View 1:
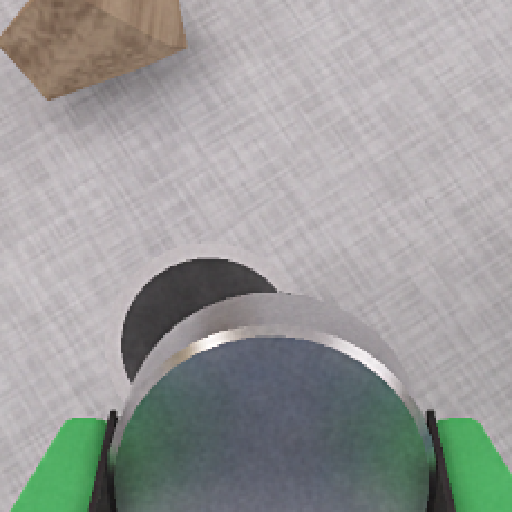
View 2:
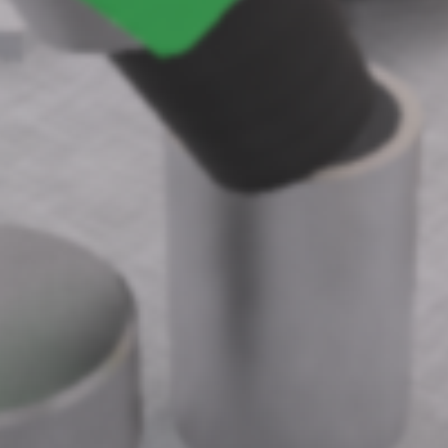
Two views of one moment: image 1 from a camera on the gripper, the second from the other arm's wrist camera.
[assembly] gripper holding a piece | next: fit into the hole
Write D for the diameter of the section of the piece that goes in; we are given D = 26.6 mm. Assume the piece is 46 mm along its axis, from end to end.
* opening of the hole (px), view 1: (207, 341)
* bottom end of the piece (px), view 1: (272, 364)
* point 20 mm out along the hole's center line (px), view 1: (199, 313)
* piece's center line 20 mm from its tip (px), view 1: (272, 409)
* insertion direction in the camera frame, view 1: [0.00, 0.21, 0.98]
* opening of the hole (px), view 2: (292, 113)
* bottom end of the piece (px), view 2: (287, 121)
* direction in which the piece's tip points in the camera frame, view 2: [0.42, 0.77, 0.47]
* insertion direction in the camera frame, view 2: [-0.01, 0.93, 0.36]
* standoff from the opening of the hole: 5.4 mm
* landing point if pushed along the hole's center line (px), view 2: (287, 160)
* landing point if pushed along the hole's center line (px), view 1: (272, 370)
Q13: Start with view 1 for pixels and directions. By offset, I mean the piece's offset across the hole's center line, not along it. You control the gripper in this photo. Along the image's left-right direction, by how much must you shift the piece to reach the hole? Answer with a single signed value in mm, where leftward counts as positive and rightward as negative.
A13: +10.2 mm
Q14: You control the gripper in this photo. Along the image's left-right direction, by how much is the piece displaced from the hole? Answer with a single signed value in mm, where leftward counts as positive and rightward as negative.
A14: -10.2 mm
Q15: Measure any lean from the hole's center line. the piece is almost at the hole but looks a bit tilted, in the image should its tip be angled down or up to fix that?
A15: its tip should be angled down.
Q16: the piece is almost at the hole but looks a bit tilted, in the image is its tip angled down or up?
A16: its tip is angled up.
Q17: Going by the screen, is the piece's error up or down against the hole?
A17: The error is down on the screen.
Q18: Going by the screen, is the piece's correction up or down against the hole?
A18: The correction is up on the screen.
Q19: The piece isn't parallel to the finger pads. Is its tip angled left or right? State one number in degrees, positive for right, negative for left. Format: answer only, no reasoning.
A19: 0
